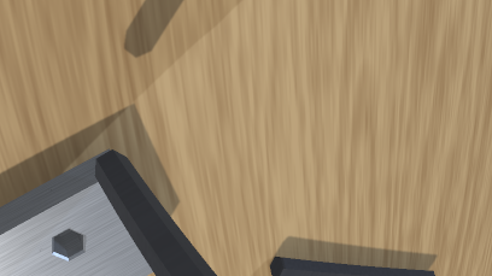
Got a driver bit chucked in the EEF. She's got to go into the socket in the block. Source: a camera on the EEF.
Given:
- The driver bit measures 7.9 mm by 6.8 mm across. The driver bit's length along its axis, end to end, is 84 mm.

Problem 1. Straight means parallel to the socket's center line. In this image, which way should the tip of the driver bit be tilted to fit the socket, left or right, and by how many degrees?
Right, 3 degrees
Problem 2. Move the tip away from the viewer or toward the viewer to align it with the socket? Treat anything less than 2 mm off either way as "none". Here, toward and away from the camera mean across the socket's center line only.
away
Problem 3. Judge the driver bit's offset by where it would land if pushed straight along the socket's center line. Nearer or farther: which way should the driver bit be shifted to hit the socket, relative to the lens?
Farther
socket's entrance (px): (69, 244)
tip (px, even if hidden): (110, 165)
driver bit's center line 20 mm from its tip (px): (144, 216)
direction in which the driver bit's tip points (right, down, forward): [-0.65, -0.32, 0.69]
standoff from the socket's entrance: 8 mm
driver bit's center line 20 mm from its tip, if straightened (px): (138, 219)
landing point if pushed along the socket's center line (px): (101, 148)
